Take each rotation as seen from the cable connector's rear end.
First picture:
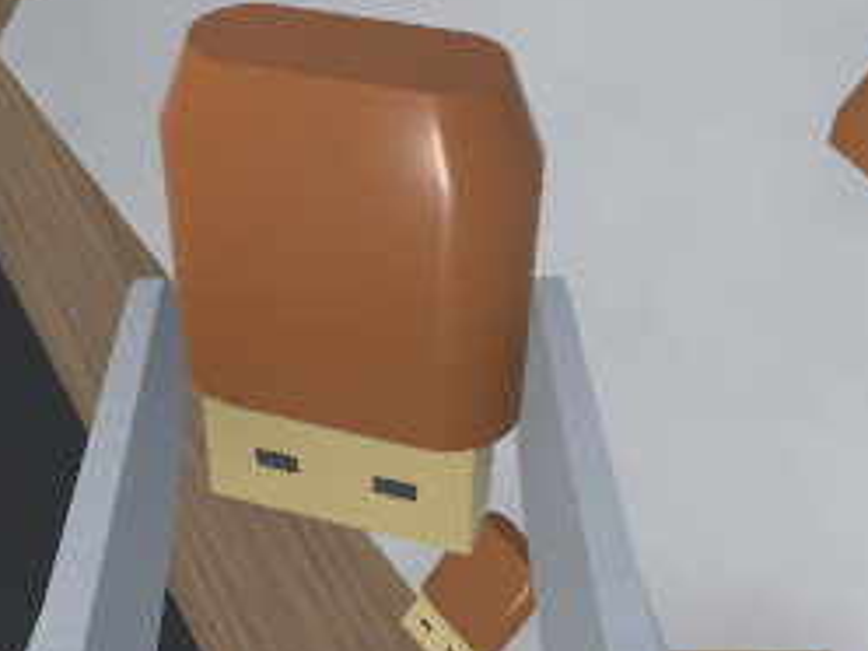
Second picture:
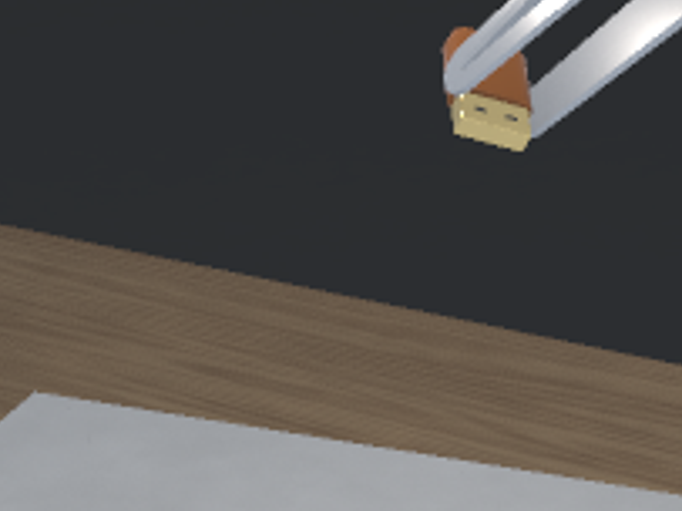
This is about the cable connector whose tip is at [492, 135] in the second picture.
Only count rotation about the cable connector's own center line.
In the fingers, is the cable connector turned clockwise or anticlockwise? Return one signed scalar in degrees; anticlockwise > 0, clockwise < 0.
-18

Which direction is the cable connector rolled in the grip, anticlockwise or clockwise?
Clockwise
